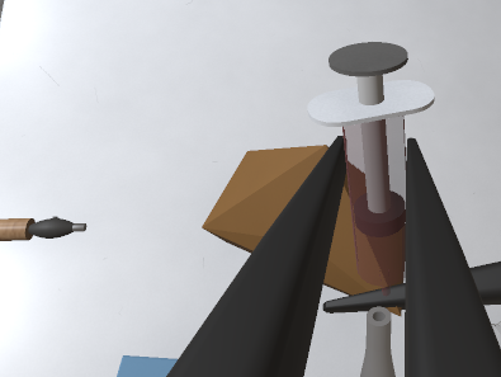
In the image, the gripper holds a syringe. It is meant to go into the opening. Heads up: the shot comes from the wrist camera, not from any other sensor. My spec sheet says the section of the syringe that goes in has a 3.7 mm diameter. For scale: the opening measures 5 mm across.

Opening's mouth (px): [378, 316]
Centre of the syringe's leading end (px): [386, 293]
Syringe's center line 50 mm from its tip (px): [378, 186]
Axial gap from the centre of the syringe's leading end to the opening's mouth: 9.5 mm
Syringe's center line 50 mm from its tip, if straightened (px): [388, 179]
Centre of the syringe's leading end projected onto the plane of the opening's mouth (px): [385, 312]
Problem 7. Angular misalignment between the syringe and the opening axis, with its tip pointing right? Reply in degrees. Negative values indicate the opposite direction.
+4
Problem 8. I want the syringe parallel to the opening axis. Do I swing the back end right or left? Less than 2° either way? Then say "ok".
Right
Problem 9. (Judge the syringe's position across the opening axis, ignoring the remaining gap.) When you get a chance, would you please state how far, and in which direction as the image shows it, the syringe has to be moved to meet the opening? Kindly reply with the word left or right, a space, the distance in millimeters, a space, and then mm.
left 2.6 mm
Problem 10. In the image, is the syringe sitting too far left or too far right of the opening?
Right
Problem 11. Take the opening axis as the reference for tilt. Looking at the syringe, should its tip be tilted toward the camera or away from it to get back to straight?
toward
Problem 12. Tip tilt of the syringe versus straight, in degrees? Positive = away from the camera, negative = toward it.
+5°
